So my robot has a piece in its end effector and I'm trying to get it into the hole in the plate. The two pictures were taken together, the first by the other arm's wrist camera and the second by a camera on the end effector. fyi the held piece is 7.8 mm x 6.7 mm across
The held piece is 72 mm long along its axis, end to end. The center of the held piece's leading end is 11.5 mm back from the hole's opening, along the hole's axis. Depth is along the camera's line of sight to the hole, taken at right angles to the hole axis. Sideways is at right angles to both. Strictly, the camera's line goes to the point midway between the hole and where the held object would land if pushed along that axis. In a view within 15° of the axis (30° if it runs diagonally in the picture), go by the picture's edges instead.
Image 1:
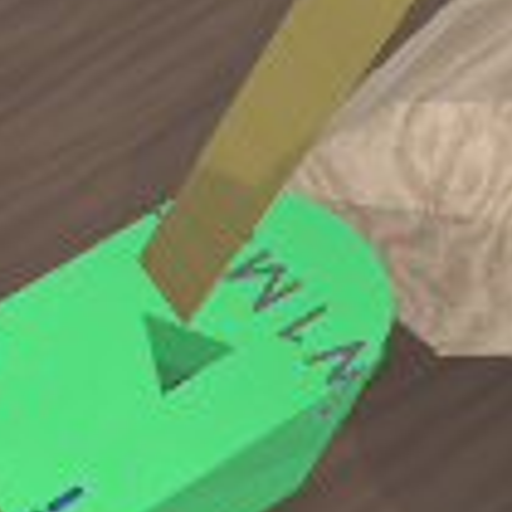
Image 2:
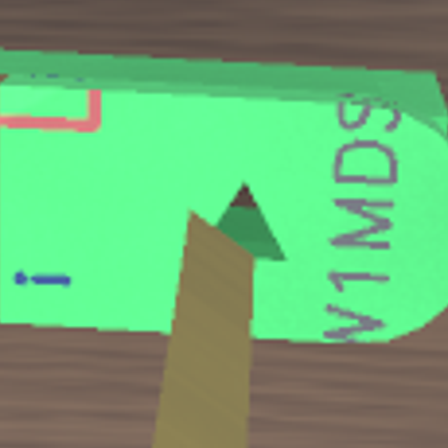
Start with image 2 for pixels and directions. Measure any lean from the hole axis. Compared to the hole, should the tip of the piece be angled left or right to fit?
Right.

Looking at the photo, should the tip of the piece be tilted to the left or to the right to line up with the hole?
To the right.

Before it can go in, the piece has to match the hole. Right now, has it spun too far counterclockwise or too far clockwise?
counterclockwise

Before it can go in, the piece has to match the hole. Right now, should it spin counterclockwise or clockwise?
clockwise

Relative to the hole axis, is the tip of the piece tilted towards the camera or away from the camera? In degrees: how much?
5 degrees towards

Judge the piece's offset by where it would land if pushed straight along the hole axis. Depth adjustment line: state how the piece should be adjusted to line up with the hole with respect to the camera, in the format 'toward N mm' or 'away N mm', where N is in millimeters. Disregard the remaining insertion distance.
away 1 mm

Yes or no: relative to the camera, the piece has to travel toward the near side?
No
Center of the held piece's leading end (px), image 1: (180, 284)
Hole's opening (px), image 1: (180, 351)
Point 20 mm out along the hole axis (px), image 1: (239, 223)
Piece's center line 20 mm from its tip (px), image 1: (268, 152)
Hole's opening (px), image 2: (242, 232)
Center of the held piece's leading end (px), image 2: (207, 249)
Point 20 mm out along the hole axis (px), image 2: (228, 292)
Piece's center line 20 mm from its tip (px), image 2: (197, 340)
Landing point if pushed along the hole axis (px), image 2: (217, 218)
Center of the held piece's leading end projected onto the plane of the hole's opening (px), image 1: (150, 354)

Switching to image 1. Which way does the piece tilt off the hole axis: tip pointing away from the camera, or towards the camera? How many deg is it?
0 degrees
